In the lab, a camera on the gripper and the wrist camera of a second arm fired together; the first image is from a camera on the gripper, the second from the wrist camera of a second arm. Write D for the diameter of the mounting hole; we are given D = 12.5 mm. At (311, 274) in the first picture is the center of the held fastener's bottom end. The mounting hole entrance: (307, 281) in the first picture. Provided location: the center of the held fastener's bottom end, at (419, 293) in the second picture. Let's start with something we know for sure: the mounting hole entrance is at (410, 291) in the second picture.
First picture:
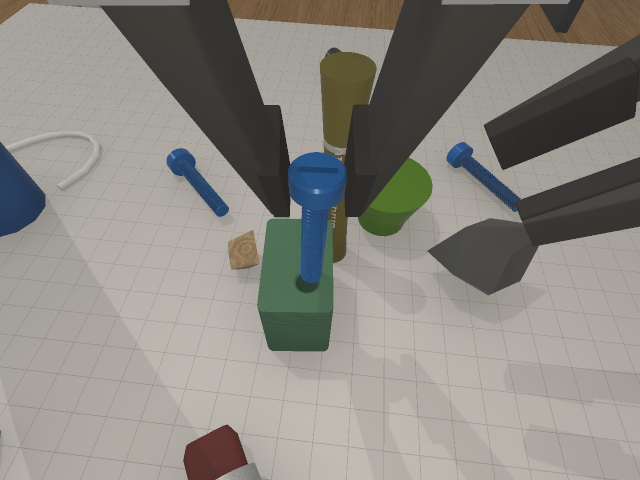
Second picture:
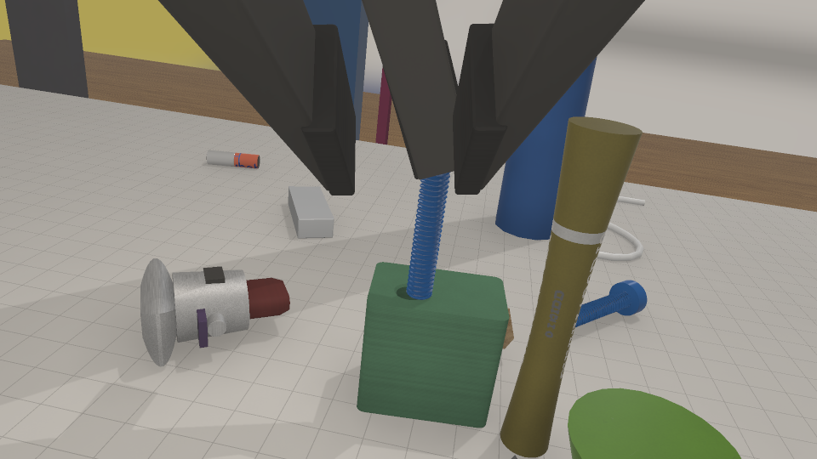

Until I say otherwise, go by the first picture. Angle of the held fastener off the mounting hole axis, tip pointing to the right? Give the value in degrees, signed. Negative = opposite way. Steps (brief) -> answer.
Tip at (311, 274)
50 mm back along its center line: (314, 216)
If it were straight, that would be at (311, 216)
The difference has a component of 3.4 px to the right
At about 2.25 px/mm, that's 3.4 / 2.25 = 1.5 mm
Its upper end leans asin(1.5 / 50) = 2° that way, so its tip points to the left
Answer: -2

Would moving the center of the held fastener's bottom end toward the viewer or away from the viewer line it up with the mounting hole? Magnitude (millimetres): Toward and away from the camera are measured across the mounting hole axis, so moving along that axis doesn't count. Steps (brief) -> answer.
The first picture: tip at (311, 274), mounting hole at (307, 281)
The second picture: tip at (419, 293), mounting hole at (410, 291)
Let g be the gap along the axis, d the offset away from the first picture's camera, and s the offset to the right in the first picture
s ≈ 2.1 mm
In the first picture it looks 4.0 mm out along the axis: 0.49 g + 0.87 d - 0.01 s = 4.0
In the second picture it looks -0.2 mm out along the axis: 0.87 g + 0.01 d - 0.5 s = -0.2
Solving: g = 0.9 mm, d = 4.1 mm
Answer: 4.1 mm toward
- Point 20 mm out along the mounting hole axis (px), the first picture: (307, 262)
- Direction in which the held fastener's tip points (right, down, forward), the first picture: [-0.05, 0.59, 0.81]
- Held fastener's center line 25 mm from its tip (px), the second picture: (426, 244)
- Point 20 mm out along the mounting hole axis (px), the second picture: (415, 252)
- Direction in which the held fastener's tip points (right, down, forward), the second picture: [-0.11, 0.90, 0.43]
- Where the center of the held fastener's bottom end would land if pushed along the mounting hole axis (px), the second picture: (418, 295)
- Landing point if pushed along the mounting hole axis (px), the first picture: (311, 275)
